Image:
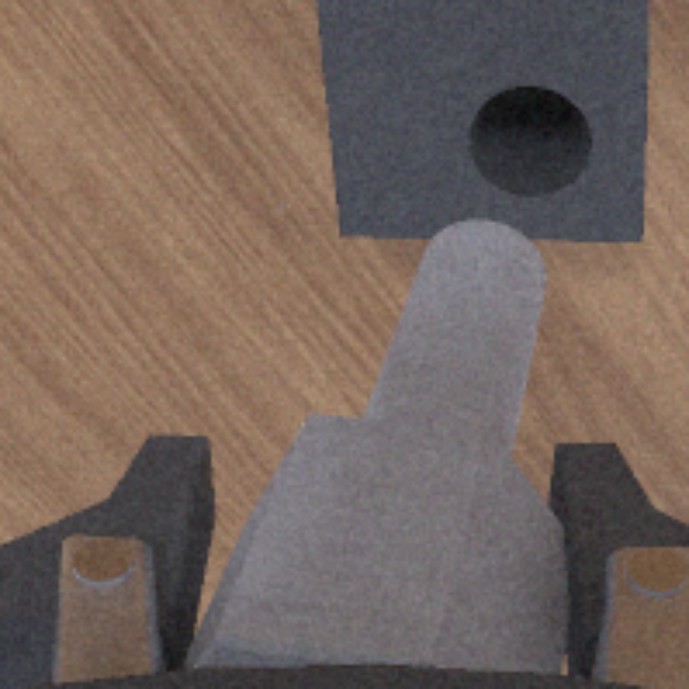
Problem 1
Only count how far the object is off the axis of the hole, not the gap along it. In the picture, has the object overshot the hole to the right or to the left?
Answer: It has overshot to the left.
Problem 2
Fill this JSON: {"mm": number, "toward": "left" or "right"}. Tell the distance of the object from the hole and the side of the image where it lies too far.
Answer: {"mm": 3.4, "toward": "left"}
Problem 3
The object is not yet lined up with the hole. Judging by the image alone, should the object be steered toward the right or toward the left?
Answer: Toward the right
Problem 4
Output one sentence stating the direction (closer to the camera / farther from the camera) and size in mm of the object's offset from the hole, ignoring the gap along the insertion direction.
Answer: The object is 5.1 mm farther from the camera.
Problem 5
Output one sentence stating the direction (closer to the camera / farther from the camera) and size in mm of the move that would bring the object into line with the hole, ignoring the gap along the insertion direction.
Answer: Move it 5.1 mm closer to the camera.
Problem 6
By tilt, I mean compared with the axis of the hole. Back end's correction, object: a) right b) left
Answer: a
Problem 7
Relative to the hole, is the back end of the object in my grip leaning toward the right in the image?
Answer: No
